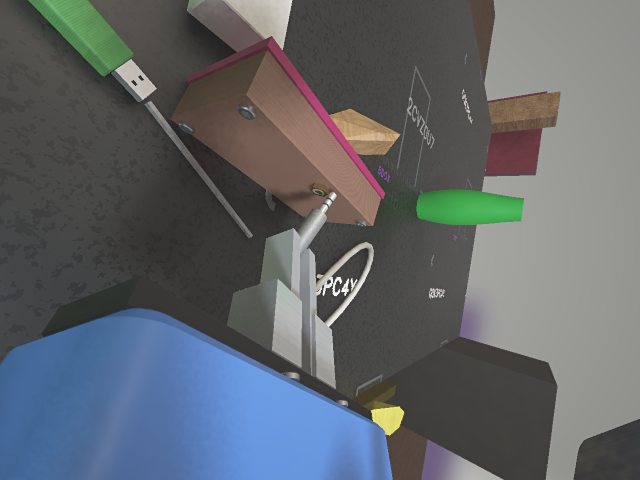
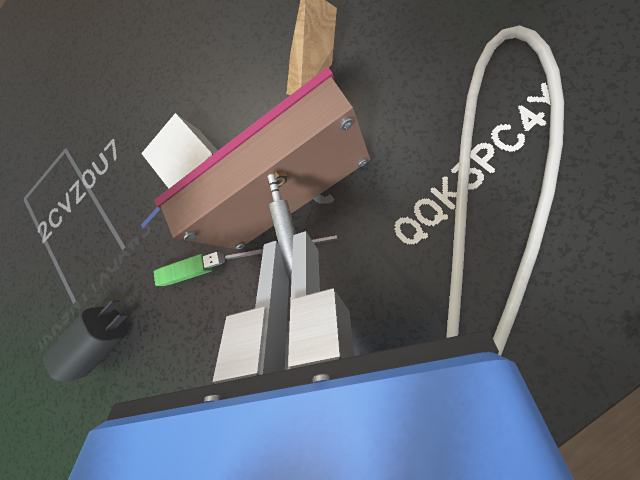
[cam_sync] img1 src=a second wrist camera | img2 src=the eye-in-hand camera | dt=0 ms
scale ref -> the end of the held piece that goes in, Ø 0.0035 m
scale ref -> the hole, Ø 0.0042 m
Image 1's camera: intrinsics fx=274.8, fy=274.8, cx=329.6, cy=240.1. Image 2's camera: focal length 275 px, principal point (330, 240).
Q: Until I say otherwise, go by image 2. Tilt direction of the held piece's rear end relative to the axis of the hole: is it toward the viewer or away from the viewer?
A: away
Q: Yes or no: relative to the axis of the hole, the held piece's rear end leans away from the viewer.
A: yes
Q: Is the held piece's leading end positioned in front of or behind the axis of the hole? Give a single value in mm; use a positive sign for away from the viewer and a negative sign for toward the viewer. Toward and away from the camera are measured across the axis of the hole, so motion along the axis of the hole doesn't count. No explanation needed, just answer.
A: -9.5
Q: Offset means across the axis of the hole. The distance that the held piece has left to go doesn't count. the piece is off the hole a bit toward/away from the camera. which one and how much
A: toward, 9.5 mm
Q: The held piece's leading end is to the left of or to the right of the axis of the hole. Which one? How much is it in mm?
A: left, 1.6 mm
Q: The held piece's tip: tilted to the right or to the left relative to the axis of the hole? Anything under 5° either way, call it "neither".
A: right
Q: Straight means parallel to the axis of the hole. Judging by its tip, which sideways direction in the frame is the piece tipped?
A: Right
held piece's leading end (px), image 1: (334, 193)
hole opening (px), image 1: (318, 192)
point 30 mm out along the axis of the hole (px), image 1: (299, 245)
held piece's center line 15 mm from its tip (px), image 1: (318, 216)
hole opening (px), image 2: (278, 181)
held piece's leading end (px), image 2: (271, 174)
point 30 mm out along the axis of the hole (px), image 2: (306, 231)
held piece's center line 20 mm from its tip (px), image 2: (281, 215)
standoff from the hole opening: 0.5 mm
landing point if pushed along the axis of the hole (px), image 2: (270, 174)
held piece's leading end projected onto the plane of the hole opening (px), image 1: (334, 193)
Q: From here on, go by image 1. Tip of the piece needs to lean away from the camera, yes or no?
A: No
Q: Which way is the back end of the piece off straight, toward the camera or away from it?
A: Toward the camera, by 8.3°.
